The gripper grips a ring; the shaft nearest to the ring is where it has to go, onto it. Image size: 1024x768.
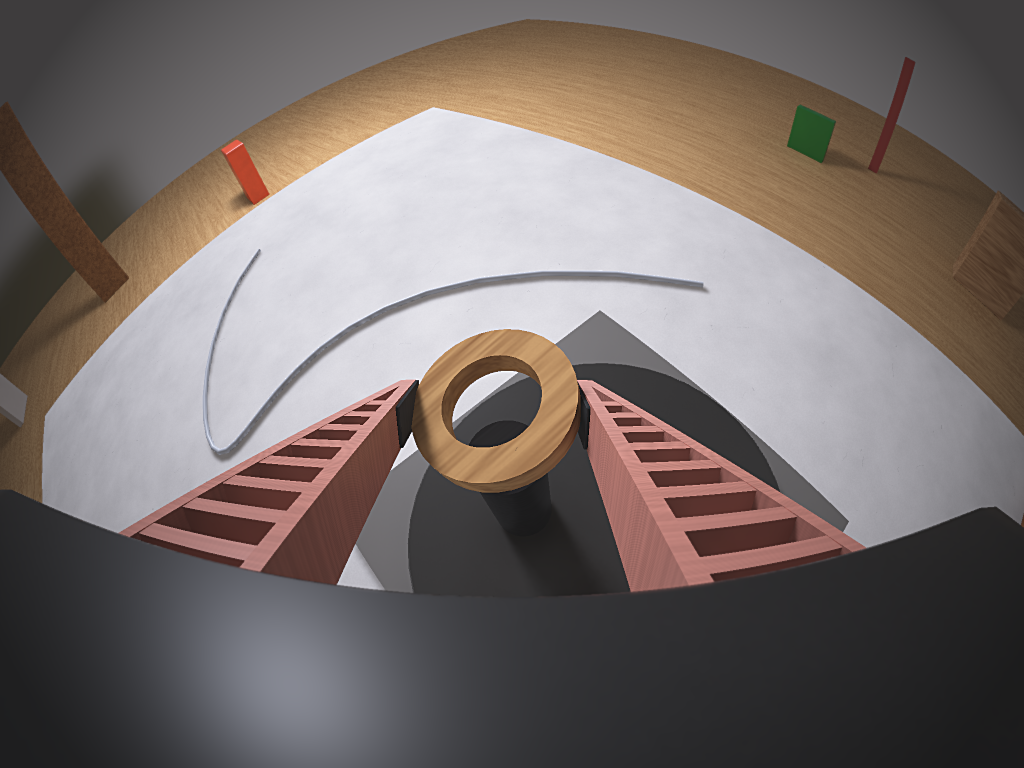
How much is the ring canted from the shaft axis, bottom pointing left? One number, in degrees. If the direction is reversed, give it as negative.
-8

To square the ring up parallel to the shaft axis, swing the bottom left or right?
left

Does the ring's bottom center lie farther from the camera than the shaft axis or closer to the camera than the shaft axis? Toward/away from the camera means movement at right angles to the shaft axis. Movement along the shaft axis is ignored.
farther

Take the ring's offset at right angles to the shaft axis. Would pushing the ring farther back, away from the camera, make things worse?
Yes
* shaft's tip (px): (505, 456)
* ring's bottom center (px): (498, 412)
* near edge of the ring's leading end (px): (522, 487)
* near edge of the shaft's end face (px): (516, 492)
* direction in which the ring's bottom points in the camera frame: [0.25, 0.51, 0.83]
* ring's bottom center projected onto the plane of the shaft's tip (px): (502, 426)
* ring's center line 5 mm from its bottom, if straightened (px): (496, 404)
